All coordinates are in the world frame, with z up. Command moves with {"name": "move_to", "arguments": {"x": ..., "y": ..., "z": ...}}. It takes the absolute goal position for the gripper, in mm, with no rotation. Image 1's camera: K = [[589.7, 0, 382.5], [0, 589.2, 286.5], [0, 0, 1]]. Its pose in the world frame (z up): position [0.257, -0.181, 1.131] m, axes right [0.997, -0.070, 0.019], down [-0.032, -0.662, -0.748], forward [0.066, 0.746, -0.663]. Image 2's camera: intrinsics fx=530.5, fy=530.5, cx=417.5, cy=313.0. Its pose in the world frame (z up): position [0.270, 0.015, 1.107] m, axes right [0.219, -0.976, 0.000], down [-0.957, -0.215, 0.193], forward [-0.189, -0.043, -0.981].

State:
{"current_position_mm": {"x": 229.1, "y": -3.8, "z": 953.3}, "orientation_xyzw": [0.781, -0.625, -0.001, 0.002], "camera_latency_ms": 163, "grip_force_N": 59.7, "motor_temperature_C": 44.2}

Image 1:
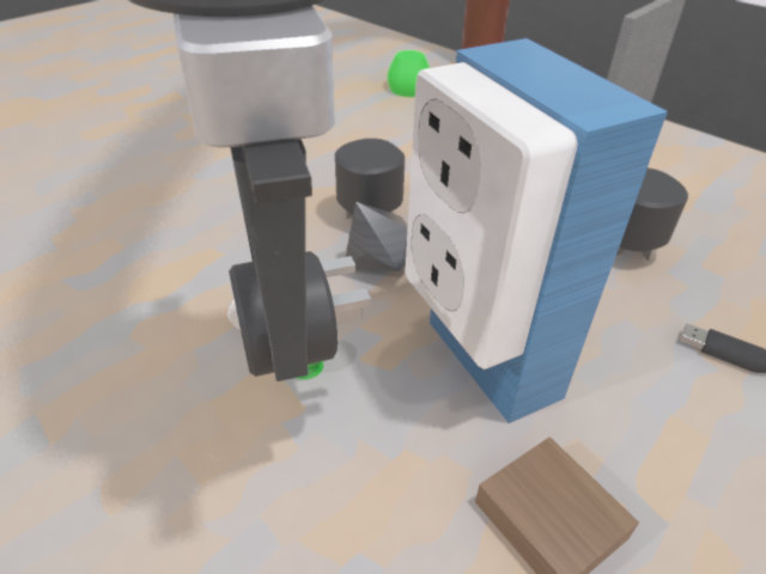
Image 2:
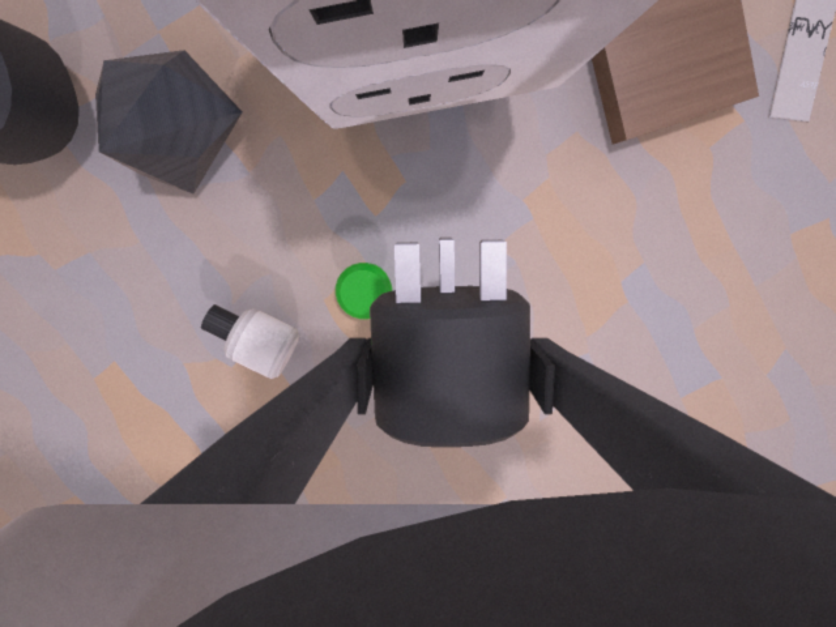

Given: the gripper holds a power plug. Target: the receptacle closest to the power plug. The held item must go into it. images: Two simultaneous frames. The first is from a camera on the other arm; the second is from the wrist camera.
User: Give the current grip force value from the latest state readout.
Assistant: 59.7 N
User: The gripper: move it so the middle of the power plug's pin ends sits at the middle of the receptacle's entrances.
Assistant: {"name": "move_to", "arguments": {"x": 263.1, "y": 11.7, "z": 958.1}}
